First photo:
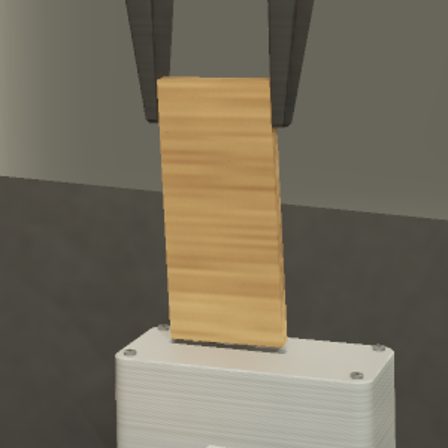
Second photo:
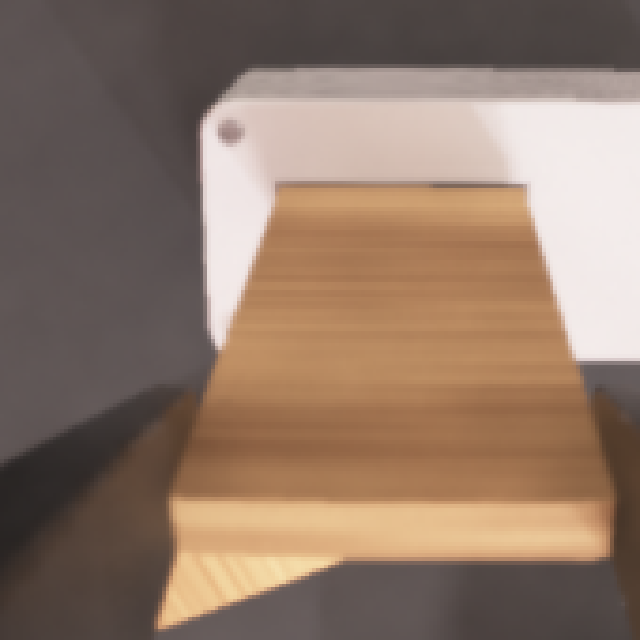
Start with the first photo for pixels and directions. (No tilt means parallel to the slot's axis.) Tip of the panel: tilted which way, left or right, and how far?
2° to the right

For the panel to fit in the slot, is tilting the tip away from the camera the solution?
No

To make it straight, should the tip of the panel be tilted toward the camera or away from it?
The tip should be tilted 3° toward the camera.
